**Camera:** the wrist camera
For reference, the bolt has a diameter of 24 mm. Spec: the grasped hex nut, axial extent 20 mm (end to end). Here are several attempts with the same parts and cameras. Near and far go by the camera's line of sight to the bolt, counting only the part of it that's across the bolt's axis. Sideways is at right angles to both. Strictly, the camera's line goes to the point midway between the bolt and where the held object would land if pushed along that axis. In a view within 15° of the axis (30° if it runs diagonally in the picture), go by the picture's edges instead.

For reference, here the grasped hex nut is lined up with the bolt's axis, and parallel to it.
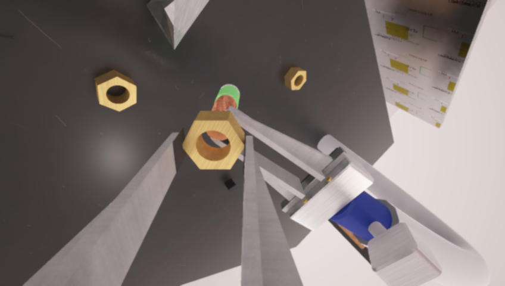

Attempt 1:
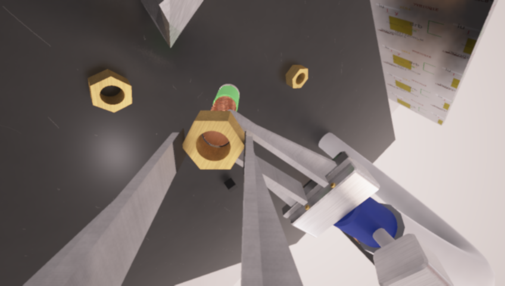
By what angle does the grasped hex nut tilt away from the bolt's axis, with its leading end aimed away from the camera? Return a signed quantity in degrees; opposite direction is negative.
0.0
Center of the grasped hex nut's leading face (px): (217, 133)
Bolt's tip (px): (217, 133)
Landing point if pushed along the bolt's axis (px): (217, 133)

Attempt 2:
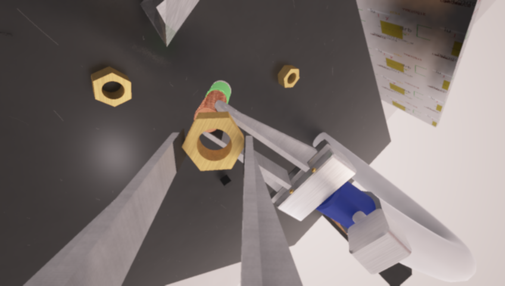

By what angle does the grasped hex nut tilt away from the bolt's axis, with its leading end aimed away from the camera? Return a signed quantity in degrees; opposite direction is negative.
8.8
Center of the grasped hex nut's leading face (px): (214, 135)
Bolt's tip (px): (206, 120)
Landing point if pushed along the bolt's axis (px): (218, 124)

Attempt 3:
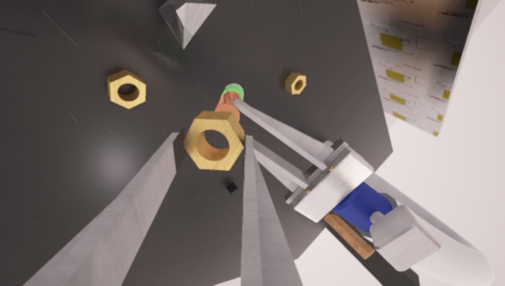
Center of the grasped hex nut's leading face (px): (219, 135)
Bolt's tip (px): (226, 117)
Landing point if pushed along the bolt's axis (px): (222, 124)

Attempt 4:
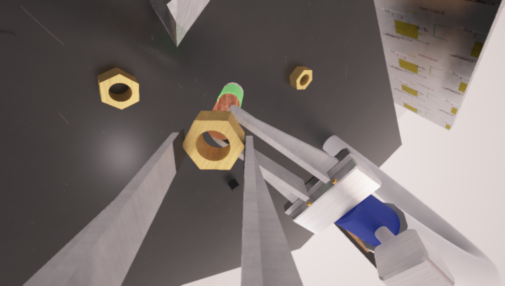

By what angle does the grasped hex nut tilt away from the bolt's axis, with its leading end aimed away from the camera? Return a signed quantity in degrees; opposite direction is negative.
0.0
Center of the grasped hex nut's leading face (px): (217, 134)
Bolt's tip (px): (220, 127)
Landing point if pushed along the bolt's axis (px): (218, 130)

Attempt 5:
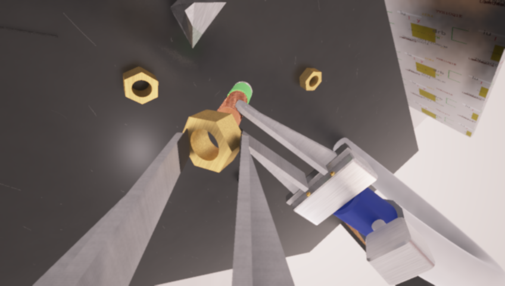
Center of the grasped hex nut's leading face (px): (220, 135)
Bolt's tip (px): (227, 119)
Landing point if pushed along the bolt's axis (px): (227, 121)

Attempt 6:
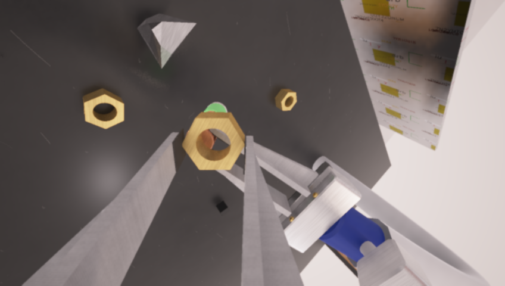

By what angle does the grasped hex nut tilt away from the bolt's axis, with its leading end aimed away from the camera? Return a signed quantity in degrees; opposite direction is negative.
0.8
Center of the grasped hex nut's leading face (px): (217, 136)
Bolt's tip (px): (199, 141)
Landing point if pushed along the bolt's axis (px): (218, 134)

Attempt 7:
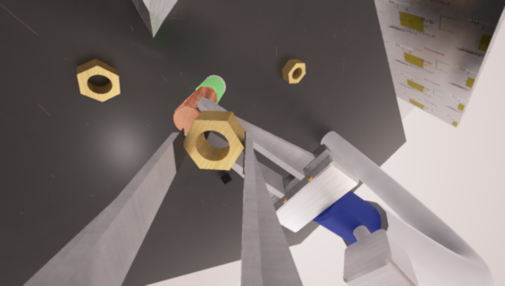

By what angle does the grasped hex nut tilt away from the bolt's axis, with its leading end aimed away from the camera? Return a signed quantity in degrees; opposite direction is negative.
0.2
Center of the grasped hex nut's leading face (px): (219, 134)
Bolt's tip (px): (187, 120)
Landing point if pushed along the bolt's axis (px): (219, 132)
